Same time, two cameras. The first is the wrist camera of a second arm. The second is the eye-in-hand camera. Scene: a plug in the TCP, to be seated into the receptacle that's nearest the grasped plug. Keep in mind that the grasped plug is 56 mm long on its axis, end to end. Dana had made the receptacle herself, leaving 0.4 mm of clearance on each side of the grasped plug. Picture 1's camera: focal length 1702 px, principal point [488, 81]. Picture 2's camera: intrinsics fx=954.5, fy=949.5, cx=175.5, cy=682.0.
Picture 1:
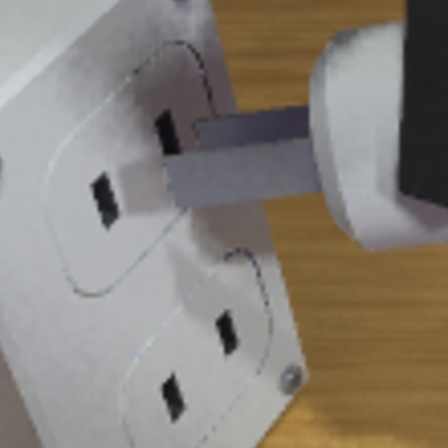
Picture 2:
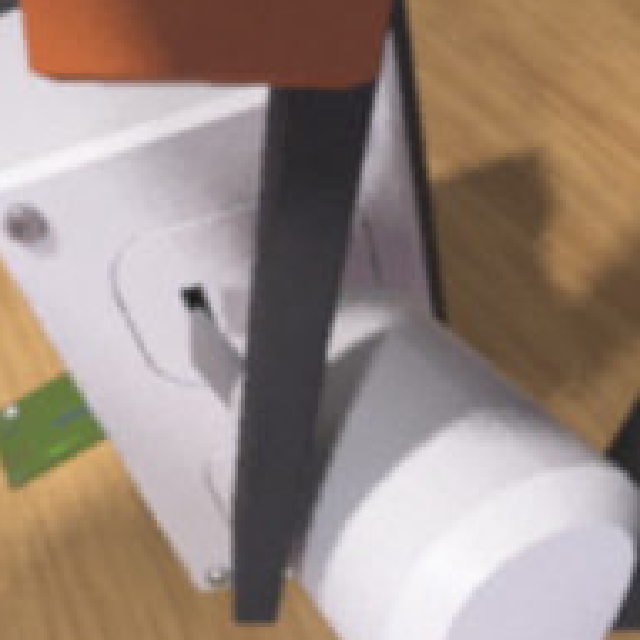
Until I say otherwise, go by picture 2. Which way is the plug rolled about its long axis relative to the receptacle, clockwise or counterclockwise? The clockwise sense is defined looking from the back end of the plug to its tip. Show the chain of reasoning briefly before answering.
Across its tip, its midline runs from [188, 335] to [300, 309]
Matched to the receptacle, that would run from [192, 353] to [298, 290]
So it's rolled about 20° clockwise
=> Clockwise
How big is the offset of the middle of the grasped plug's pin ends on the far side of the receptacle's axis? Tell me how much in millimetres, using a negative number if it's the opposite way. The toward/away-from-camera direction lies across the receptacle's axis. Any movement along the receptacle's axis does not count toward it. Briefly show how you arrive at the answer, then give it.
Picture 2: tip at [245, 322], receptacle at [248, 298]
Picture 1: tip at [184, 163], receptacle at [137, 168]
Let g be the gap along the axis, d the offset away from picture 2's camera, and s the offset to the right in picture 2
s ≈ -0.5 mm
In picture 2 it looks 2.6 mm out along the axis: 0.64 g + 0.76 d = 2.6
In picture 1 it looks -2.4 mm across the axis (down is positive): 0.8 d - 0.6 s = -2.4
Solving: g = 8.1 mm, d = -3.4 mm
=> -3.4
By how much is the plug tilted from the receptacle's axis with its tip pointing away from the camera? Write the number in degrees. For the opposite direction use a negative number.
13
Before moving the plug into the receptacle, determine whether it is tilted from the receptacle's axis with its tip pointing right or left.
Left
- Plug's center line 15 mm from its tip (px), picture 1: [302, 148]
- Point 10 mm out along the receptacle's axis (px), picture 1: [201, 189]
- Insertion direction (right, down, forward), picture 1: [-0.87, -0.24, 0.43]
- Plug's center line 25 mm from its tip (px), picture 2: [347, 432]
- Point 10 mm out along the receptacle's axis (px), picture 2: [250, 356]
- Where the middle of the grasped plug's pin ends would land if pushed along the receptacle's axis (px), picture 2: [244, 275]
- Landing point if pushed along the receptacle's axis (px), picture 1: [133, 146]
